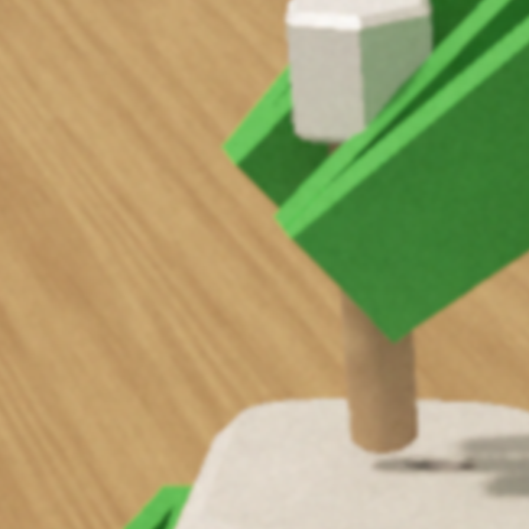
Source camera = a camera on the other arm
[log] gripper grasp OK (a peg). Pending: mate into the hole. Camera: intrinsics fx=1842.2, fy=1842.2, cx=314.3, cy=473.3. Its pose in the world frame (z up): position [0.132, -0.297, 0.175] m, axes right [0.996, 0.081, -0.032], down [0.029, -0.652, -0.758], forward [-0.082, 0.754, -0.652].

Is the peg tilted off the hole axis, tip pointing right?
Yes

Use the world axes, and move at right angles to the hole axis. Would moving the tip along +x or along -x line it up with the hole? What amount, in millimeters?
3.6 mm +x

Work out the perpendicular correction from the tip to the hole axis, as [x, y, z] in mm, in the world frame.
[3.6, 1.4, -0.7]

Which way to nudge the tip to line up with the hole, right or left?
Right

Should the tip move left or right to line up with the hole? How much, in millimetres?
3.6 mm right

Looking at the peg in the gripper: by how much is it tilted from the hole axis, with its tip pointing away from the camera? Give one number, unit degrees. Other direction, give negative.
+14

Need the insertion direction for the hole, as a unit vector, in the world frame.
[0.00, -0.46, -0.89]

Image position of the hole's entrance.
(440, 462)

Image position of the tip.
(384, 441)

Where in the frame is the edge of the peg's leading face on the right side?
(412, 440)

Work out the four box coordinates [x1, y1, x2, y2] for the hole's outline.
[405, 454, 476, 470]

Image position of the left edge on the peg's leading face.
(357, 442)

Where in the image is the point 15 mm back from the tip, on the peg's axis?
(371, 219)

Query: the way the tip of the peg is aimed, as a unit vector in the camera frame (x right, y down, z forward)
[0.07, 0.89, 0.46]

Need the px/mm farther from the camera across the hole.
3.5

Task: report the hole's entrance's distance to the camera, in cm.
12.0 cm

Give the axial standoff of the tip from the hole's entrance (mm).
1.7

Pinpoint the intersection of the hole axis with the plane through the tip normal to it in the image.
(441, 437)

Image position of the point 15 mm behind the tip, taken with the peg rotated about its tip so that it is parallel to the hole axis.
(389, 206)

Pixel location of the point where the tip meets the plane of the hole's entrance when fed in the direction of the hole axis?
(384, 466)
